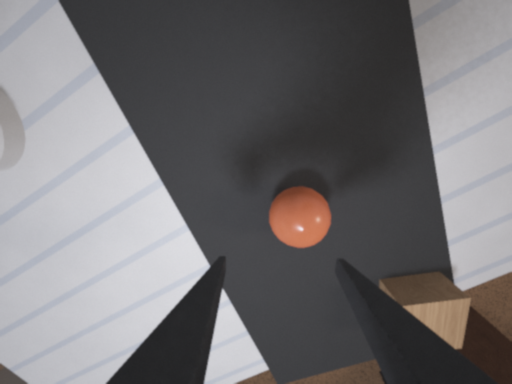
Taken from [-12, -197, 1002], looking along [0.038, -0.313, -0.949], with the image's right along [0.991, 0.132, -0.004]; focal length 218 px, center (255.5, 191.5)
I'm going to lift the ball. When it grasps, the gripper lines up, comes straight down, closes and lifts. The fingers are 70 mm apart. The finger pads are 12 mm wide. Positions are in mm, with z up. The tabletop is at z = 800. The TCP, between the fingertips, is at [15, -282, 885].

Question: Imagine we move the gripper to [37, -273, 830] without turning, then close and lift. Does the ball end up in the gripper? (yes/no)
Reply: yes

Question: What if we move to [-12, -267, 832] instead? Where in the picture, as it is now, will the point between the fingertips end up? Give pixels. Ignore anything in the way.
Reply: [245, 205]

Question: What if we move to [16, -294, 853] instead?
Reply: [275, 252]
